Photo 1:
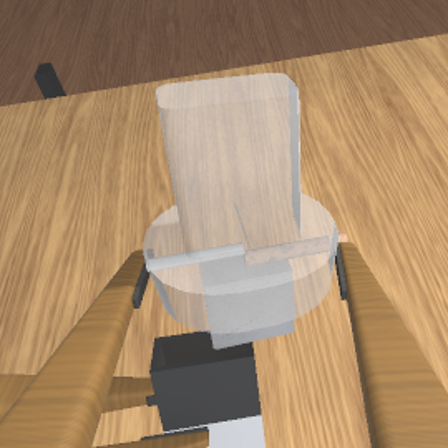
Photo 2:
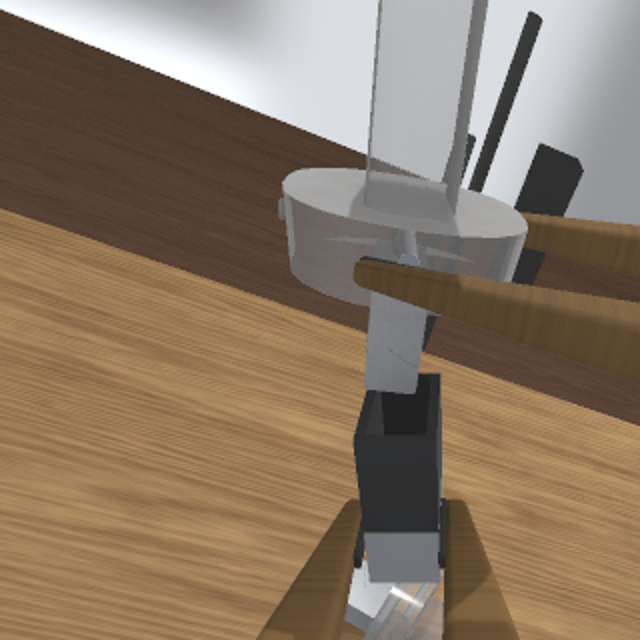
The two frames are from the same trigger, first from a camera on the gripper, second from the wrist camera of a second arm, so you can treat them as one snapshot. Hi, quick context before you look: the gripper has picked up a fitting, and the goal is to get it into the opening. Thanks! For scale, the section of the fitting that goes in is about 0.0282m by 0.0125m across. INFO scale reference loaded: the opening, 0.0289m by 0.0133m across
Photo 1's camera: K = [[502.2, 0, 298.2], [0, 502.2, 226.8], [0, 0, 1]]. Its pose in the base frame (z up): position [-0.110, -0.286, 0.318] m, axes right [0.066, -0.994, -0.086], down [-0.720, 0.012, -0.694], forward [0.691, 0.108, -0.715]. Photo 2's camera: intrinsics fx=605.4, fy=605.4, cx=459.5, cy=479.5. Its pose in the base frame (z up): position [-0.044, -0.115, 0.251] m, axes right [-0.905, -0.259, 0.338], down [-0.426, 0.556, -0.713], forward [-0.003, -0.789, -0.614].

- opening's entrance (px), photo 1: [202, 346]
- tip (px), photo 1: [251, 328]
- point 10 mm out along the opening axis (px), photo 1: [198, 322]
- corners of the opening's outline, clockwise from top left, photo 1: [160, 341], [243, 328], [246, 352], [157, 366]
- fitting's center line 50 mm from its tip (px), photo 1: [239, 208]
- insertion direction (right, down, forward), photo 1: [0.06, 0.90, 0.43]
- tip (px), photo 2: [389, 368]
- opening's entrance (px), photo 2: [400, 403]
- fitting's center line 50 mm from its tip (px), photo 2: [413, 154]
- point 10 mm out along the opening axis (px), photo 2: [398, 364]
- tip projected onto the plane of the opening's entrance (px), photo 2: [389, 372]
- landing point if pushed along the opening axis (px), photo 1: [251, 331]
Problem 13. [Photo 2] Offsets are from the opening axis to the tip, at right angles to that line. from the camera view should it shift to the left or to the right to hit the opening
to the right
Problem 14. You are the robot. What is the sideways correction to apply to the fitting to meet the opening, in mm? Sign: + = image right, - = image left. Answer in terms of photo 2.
+2.2 mm
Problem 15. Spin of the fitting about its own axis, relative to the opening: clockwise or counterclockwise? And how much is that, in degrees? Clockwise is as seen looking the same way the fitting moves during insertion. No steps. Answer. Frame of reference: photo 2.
counterclockwise, 5°
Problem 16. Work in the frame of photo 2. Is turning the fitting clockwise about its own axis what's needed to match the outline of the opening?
yes
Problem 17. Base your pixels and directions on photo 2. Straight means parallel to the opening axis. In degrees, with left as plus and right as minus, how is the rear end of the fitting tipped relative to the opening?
-10°
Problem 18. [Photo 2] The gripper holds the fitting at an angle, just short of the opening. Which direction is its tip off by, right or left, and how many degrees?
Left, 10 degrees
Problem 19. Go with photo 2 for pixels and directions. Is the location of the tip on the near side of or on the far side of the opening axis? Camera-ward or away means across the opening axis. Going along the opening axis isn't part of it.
far side
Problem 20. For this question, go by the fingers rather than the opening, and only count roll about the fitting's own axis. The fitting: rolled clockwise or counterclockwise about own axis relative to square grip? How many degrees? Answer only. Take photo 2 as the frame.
counterclockwise, 13°
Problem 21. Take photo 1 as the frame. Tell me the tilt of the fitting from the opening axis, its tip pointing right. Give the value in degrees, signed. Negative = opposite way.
0
